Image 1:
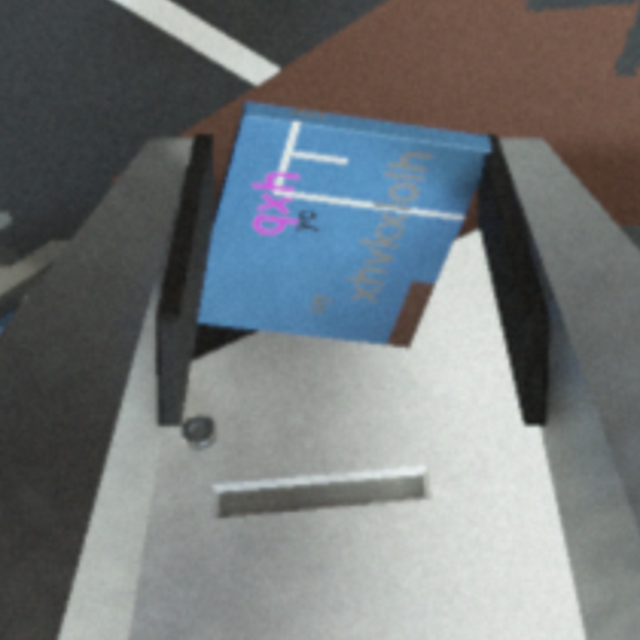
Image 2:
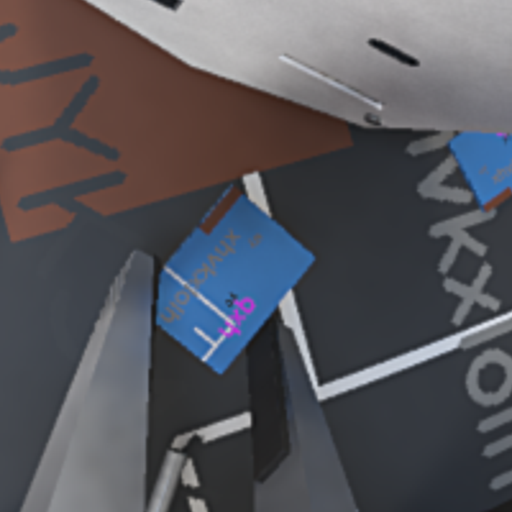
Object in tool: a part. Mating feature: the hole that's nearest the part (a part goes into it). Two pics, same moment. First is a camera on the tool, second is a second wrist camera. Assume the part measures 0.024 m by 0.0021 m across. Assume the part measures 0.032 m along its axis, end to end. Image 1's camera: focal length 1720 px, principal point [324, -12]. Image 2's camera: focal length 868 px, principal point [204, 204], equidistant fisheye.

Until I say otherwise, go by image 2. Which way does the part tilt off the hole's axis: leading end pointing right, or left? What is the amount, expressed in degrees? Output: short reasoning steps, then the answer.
Leading end at [274, 221]
30 mm back along its center line: [183, 332]
If it were straight, that would be at [220, 354]
The difference has a component of 42.9 px left
At about 4.83 px/mm, that's 42.9 / 4.83 = 8.9 mm
Its tail end leans asin(8.9 / 30) = 17° that way, so its leading end points right
Answer: Right, 17°
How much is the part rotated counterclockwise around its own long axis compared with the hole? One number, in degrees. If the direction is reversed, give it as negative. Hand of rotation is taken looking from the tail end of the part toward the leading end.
-3
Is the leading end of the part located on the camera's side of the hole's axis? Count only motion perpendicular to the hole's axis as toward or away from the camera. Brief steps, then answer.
Image 2: leading end at [274, 221], hole at [334, 82]
Image 1: leading end at [300, 328], hole at [320, 492]
Let g be the gap along the axis, d the offset away from image 2's camera, and s the offset to the right in image 2
s ≈ -1.1 mm
In image 2 it looks 31.7 mm out along the axis: 0.95 g + 0.33 d = 31.7
In image 1 it looks 17.0 mm out along the axis: 0.43 g + 0.88 d - 0.19 s = 17.0
Solving: g = 32.2 mm, d = 3.3 mm
Answer: No
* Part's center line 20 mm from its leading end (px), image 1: [341, 207]
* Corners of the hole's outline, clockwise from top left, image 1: [216, 489], [422, 471], [425, 494], [217, 513]
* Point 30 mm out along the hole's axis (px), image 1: [302, 367]
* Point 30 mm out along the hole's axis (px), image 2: [284, 210]
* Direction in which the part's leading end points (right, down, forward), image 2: [0.63, -0.77, 0.10]
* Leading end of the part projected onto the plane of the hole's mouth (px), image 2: [328, 84]
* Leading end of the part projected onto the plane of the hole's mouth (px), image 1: [319, 466]
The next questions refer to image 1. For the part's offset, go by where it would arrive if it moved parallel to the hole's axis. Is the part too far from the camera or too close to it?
Too far from the camera, by 3.4 mm.
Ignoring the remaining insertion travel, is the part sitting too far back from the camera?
Yes.
